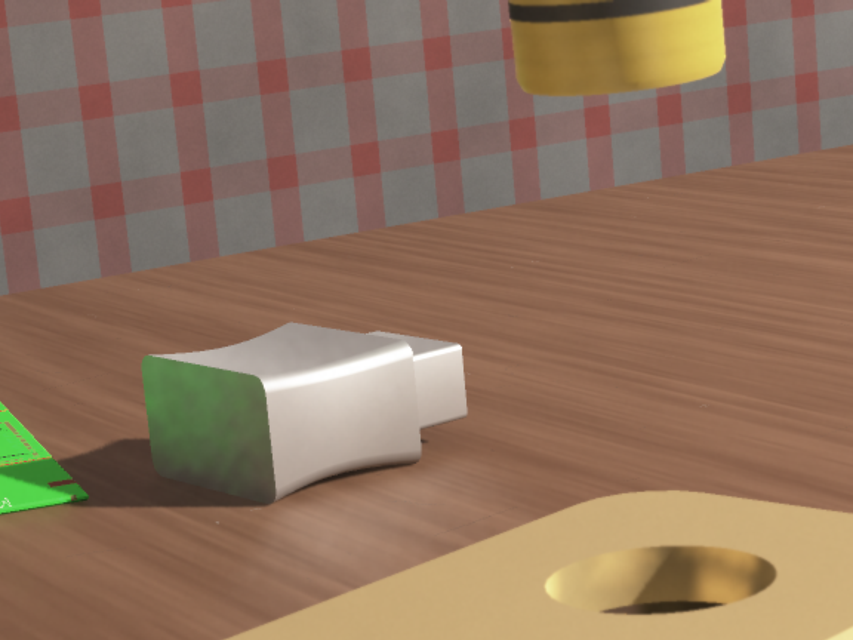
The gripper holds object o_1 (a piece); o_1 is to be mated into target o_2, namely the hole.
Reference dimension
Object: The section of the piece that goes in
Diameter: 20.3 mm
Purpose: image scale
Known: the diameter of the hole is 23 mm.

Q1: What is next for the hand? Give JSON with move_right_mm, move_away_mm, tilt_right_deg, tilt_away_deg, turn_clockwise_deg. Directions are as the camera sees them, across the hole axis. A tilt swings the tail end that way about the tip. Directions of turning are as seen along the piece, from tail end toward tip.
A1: {"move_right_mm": 0.4, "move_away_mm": -4.6, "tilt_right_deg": 1, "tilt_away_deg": 2, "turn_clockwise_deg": 0}
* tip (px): (621, 78)
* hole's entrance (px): (660, 578)
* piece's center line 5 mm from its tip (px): (616, 27)
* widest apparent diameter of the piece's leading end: 199 px
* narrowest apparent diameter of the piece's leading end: 27 px
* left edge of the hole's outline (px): (545, 585)
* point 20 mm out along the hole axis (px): (647, 383)
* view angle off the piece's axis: 82°
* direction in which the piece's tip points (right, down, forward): [0.12, 0.96, 0.27]
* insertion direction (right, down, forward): [0.09, 0.97, 0.23]
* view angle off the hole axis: 73°
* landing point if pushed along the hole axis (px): (655, 565)
